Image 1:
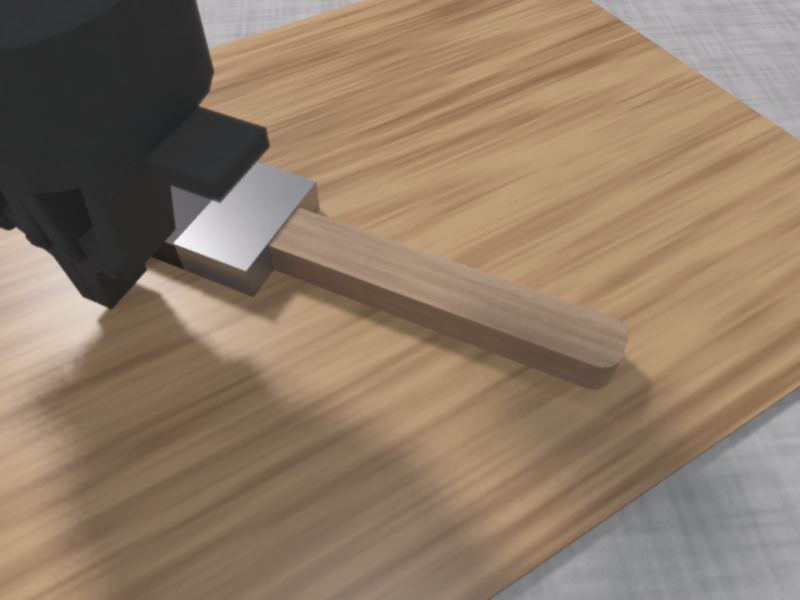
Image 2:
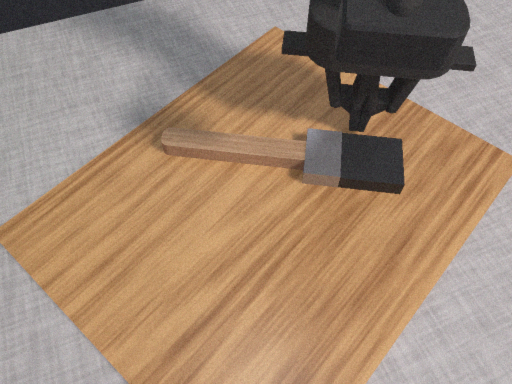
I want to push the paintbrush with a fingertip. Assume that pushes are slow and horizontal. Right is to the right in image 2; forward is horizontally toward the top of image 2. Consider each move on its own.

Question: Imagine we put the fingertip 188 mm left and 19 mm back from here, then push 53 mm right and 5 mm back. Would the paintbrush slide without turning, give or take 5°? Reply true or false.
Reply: true

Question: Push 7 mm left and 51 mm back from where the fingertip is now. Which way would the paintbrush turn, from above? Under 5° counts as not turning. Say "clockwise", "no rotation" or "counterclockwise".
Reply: clockwise

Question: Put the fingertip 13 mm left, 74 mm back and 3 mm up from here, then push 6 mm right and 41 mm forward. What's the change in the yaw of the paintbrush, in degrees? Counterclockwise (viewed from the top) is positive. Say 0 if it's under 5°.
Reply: 18

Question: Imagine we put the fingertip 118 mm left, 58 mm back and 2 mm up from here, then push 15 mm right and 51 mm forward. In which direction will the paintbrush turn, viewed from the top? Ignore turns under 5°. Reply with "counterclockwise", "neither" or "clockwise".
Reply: clockwise

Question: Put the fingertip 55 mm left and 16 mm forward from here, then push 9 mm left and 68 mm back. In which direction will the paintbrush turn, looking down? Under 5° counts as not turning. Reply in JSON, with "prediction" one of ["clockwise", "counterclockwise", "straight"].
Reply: {"prediction": "counterclockwise"}

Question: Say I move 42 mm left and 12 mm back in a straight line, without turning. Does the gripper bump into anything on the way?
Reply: Yes.

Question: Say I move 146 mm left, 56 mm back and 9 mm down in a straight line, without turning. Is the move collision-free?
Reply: No

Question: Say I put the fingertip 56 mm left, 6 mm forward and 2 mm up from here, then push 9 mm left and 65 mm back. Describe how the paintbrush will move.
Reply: It slides, and turns counterclockwise by about 30° (seen from above).

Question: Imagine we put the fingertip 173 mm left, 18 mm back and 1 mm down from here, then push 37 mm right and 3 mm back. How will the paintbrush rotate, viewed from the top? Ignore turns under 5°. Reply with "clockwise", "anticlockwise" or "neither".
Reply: neither

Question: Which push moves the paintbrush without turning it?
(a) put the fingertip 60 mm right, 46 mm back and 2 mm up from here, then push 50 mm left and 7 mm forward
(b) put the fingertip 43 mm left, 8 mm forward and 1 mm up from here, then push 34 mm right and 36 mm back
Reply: (a)
